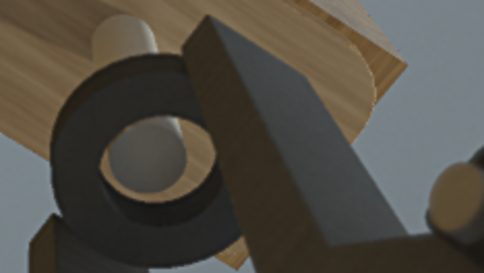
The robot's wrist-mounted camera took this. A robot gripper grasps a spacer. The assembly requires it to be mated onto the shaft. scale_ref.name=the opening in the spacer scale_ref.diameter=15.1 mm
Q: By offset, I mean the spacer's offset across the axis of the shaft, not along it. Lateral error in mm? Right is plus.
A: 1.3 mm
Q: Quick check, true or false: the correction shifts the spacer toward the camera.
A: False
